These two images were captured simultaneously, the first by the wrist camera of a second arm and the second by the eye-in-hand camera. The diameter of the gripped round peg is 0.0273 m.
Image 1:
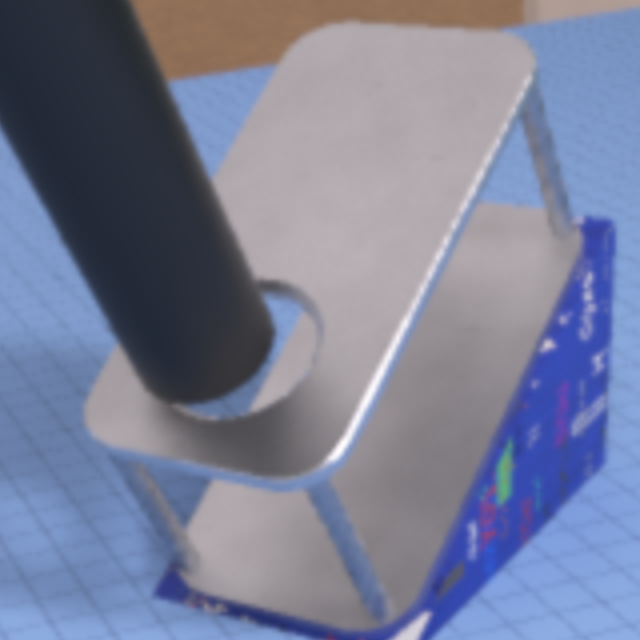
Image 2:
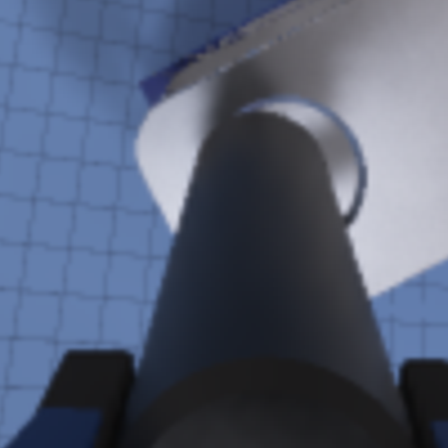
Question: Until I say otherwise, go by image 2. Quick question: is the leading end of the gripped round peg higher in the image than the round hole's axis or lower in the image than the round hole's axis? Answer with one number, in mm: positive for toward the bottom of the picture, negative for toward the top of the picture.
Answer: -0.8
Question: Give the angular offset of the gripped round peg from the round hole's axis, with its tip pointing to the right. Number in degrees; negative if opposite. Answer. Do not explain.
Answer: -0.9
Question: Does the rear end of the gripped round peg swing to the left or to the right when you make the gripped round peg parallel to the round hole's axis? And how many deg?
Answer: left, 0.9 degrees
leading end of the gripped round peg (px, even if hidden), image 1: (208, 353)
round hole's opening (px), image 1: (237, 347)
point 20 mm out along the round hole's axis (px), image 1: (202, 277)
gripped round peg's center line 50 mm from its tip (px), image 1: (112, 162)
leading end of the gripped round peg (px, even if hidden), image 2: (260, 175)
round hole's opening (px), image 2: (286, 176)
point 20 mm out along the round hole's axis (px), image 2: (287, 202)
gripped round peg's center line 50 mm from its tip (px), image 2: (261, 253)
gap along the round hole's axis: 2.9 mm
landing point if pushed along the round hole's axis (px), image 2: (260, 172)
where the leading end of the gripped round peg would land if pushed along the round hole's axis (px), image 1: (213, 362)
